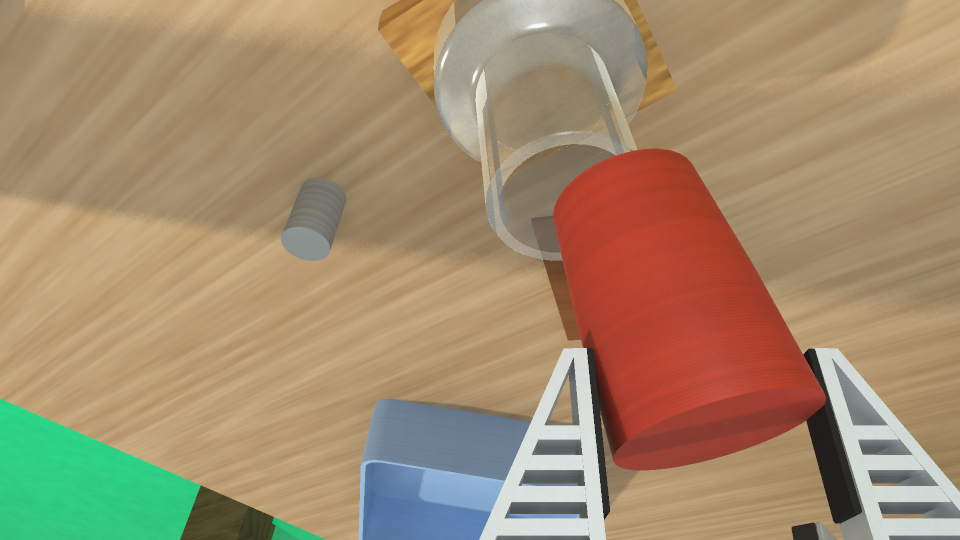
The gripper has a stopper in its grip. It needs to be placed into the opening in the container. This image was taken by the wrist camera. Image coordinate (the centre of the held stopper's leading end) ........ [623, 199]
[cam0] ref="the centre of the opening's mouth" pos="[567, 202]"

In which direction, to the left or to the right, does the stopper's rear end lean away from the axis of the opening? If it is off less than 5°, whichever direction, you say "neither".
neither
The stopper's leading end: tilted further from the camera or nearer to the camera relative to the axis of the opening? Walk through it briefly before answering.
If it were straight, the stopper would be seen about 41° from end-on
It's seen about 56° from end-on
Its rear end leans 56 - 41 = 15° further from the camera, so its leading end points nearer to the camera
So: nearer
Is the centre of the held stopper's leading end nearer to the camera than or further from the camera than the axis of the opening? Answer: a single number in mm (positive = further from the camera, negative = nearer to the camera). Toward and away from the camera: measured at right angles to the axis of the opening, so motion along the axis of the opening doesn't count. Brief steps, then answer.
Leading end at [623, 199], opening at [567, 202]
Gap along the axis ≈ 21.9 mm
Pushed straight in, it lands at [602, 133]
Its miss has a component of 55.2 px nearer to the camera
Scale that way ≈ 3.72 px/mm
Offset = 55.2 / 3.72 = 14.8 mm
So: -14.8
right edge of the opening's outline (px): [634, 182]
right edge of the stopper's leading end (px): [695, 175]
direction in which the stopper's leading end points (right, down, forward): [-0.19, -0.83, 0.52]
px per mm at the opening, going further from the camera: 3.5
